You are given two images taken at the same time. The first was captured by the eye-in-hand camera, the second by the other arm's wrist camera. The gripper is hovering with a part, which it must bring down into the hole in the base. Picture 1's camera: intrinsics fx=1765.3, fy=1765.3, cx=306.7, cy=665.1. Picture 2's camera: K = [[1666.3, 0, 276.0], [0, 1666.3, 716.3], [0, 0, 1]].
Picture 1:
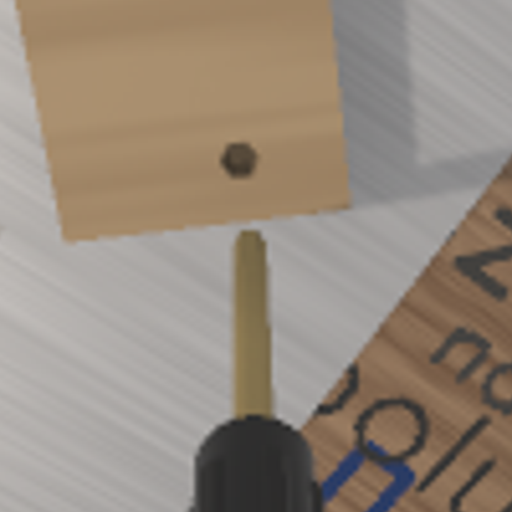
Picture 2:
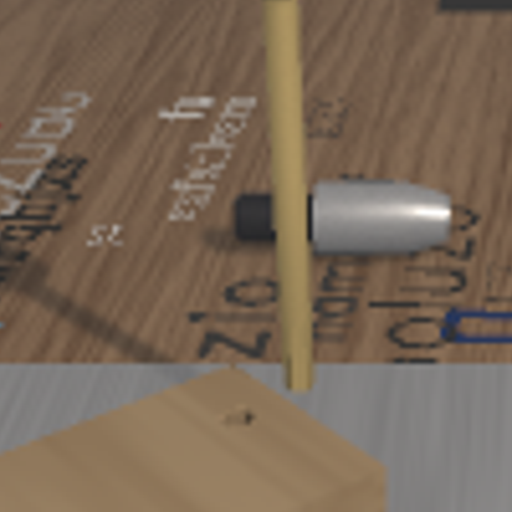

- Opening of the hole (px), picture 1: (240, 160)
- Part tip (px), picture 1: (249, 243)
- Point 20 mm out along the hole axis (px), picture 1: (239, 223)
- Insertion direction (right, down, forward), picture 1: [-0.03, -0.58, 0.81]
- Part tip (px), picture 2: (299, 387)
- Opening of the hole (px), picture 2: (237, 416)
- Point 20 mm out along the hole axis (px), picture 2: (224, 279)
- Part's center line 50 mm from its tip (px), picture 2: (280, 8)
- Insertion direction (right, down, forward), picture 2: [0.06, 0.76, 0.65]
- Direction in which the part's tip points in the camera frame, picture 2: [0.05, 0.77, 0.64]
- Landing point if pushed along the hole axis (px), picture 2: (299, 392)
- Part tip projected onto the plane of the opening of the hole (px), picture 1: (249, 240)

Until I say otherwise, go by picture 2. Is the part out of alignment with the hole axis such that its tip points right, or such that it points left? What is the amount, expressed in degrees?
Left, 1°

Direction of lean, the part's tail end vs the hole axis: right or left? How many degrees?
Right, 1°

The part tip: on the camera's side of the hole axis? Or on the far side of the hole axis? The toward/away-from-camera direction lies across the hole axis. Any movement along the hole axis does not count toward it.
Far side

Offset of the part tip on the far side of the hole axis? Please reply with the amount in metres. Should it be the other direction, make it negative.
+0.0052

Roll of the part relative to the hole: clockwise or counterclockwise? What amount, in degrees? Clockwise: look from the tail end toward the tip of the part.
Hard to tell from this view: somewhere between 22° clockwise and 13° counterclockwise. I'd look again from closer, or from another side.

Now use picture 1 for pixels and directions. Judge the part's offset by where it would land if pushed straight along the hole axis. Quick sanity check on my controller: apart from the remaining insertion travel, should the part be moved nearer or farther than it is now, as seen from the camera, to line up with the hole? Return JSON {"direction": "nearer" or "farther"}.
{"direction": "nearer"}

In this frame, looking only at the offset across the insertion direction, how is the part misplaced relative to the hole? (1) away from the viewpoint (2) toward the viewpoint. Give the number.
1

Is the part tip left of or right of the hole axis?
Right

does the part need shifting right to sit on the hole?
no
